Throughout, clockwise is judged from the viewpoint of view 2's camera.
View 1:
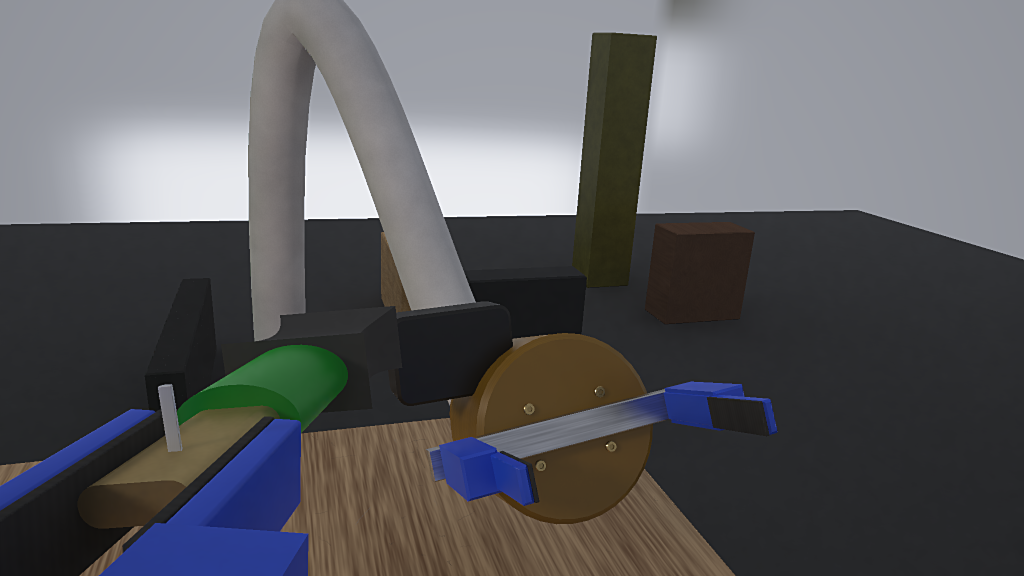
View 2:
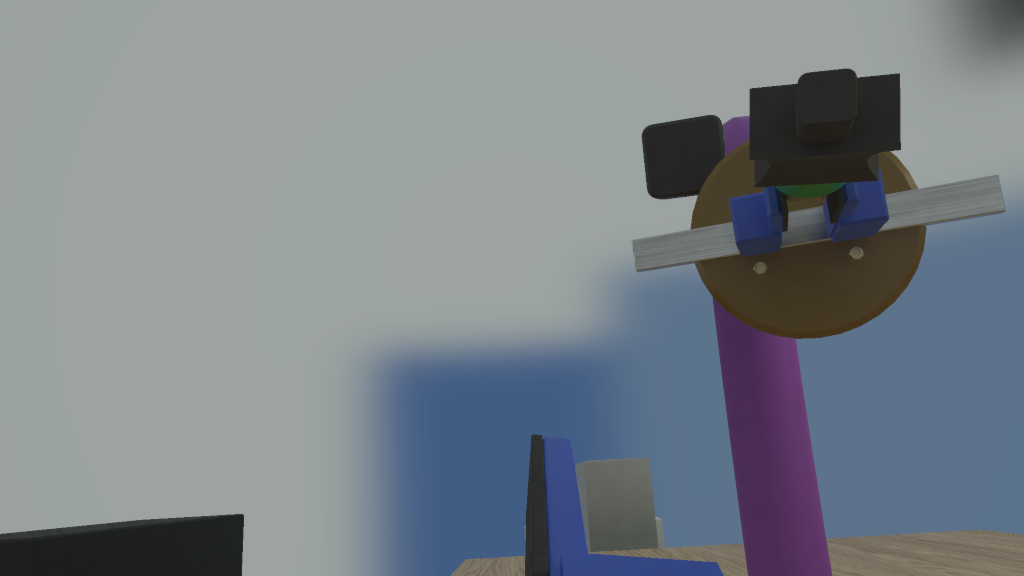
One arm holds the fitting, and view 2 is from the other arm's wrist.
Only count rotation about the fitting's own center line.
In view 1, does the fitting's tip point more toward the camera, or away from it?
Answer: Away
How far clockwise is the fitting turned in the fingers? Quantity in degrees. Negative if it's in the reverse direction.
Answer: +8.4
